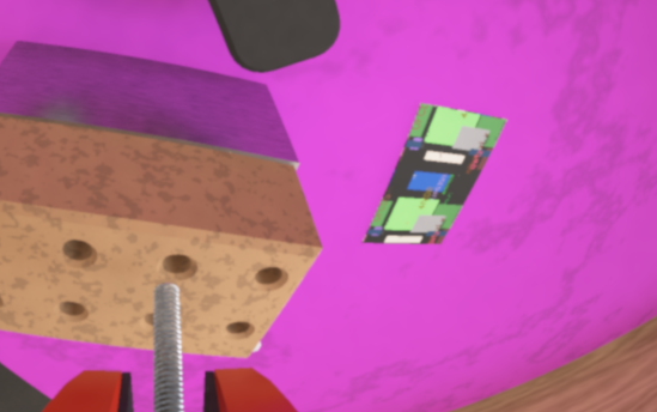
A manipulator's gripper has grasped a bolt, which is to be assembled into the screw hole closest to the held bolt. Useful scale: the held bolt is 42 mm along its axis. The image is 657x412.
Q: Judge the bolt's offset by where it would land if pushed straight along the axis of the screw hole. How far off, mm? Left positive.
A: 3 mm
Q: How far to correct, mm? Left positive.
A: -3 mm
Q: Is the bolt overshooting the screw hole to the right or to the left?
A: left
